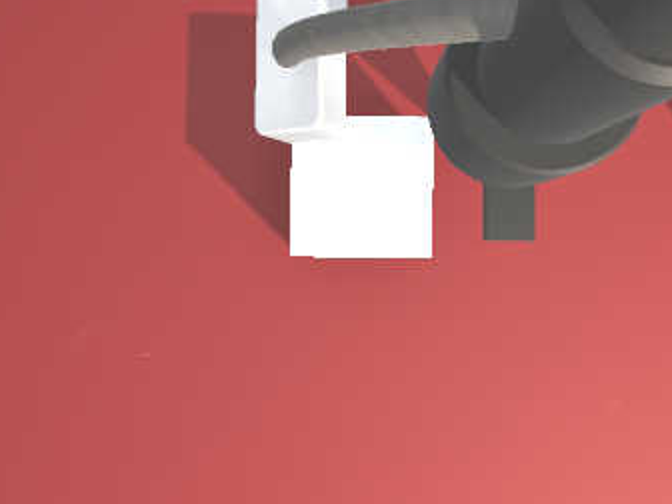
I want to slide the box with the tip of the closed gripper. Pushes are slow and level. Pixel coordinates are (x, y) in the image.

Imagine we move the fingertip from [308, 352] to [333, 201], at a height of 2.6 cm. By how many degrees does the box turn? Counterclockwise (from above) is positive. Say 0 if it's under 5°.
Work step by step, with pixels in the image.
In the image, it goes mostly up.
The center of mass is at [360, 190].
The push's line passes left of the center of mass.
Pushing up, left of the center of mass, turns it clockwise.
Answer: -19
